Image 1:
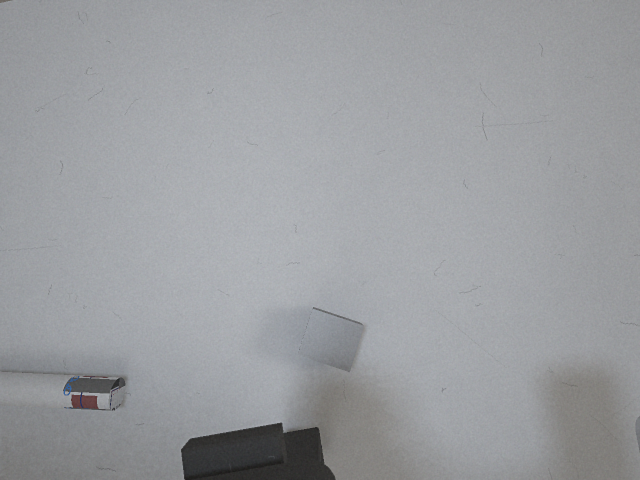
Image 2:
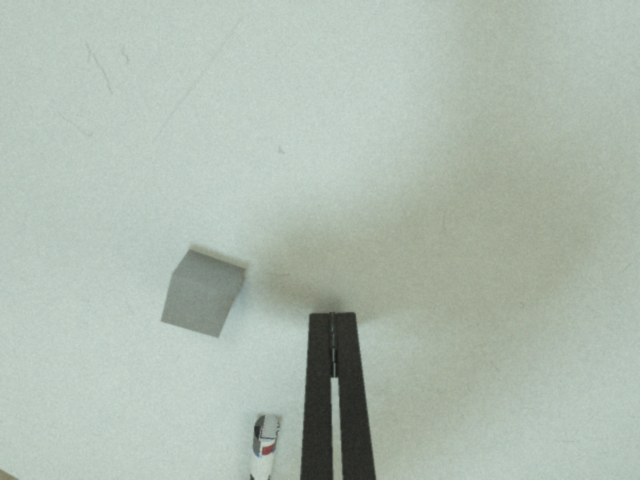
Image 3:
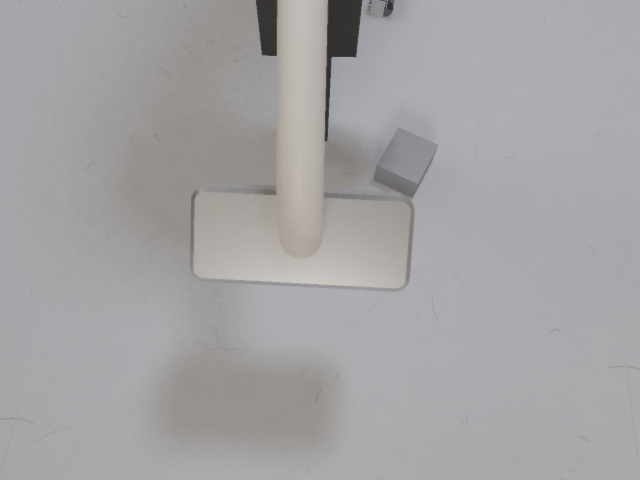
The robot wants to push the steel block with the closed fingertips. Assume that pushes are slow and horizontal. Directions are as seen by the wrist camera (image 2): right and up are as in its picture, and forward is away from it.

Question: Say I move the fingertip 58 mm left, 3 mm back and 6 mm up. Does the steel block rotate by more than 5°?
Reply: Yes

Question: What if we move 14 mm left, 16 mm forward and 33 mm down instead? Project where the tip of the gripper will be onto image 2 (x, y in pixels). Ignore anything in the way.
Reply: [305, 380]

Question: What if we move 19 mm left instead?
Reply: [290, 326]
